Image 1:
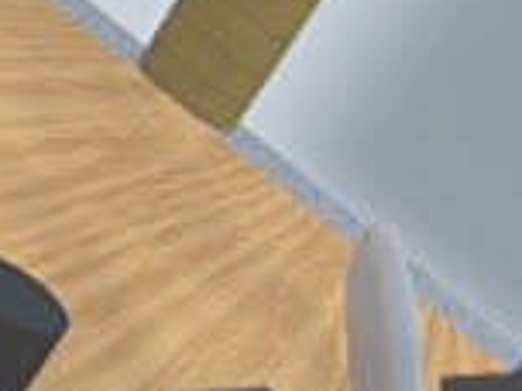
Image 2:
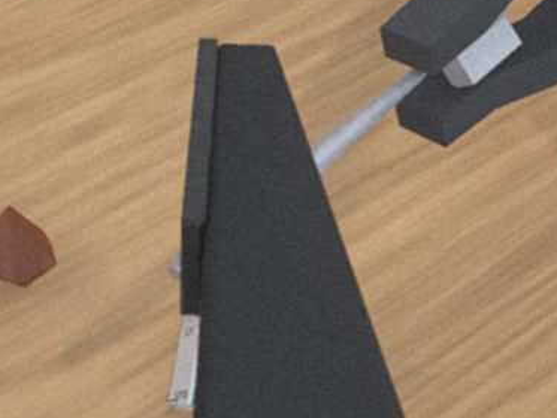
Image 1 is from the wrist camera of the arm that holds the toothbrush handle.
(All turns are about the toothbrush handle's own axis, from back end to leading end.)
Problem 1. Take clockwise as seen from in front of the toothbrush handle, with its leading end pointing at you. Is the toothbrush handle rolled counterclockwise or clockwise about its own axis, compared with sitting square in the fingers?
counterclockwise
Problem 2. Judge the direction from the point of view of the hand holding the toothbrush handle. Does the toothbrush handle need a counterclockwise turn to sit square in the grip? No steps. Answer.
yes
